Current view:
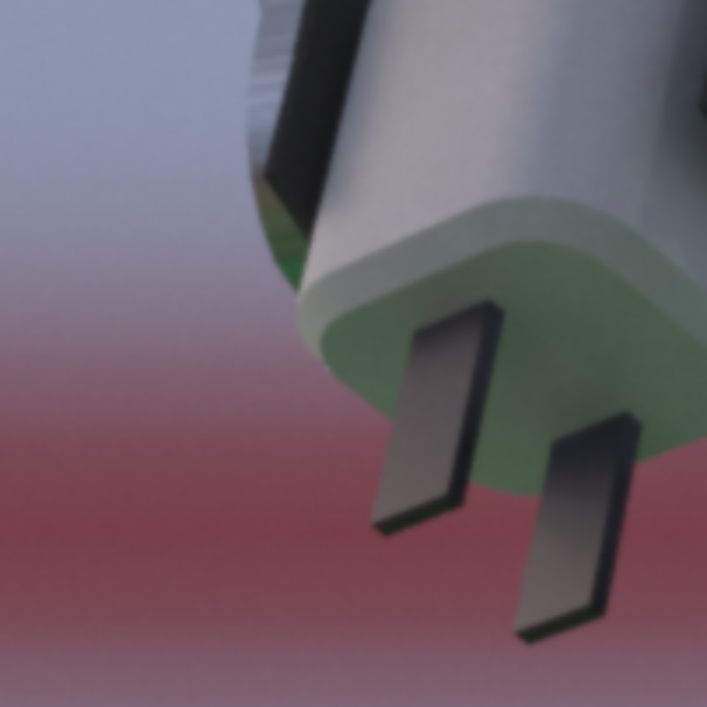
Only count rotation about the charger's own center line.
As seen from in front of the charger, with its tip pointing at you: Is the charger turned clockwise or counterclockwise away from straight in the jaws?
counterclockwise
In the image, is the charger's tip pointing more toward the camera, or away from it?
toward
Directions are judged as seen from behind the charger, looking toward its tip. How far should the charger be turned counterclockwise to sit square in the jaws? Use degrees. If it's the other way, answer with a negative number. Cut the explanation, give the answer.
18
